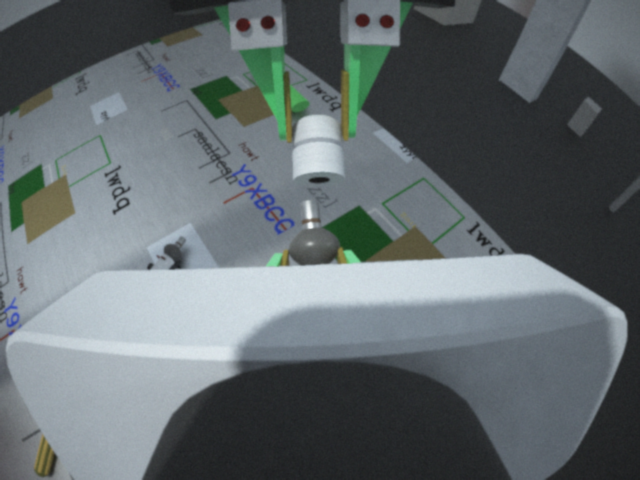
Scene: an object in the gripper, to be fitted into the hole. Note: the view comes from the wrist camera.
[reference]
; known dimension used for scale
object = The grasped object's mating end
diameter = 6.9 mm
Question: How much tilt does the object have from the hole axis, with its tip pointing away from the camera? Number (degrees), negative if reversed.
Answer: 1

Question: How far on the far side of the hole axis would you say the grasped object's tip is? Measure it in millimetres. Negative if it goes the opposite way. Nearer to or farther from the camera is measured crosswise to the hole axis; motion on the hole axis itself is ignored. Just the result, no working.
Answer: -1

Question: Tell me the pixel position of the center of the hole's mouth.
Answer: x=319, y=180

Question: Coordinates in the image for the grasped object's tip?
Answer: x=309, y=202

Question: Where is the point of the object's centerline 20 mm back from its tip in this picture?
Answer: x=314, y=255

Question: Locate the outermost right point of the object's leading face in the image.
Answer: x=318, y=201

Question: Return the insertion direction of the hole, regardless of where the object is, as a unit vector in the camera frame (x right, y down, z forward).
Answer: [-0.04, -0.99, 0.12]

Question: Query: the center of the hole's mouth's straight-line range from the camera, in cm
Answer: 12.9 cm

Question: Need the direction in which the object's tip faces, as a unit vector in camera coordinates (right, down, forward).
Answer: [-0.11, -0.98, 0.14]

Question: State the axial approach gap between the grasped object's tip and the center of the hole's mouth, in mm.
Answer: 9 mm

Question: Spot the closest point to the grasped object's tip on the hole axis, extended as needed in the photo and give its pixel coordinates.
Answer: x=320, y=202

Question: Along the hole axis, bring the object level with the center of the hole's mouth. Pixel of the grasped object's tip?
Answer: x=308, y=179
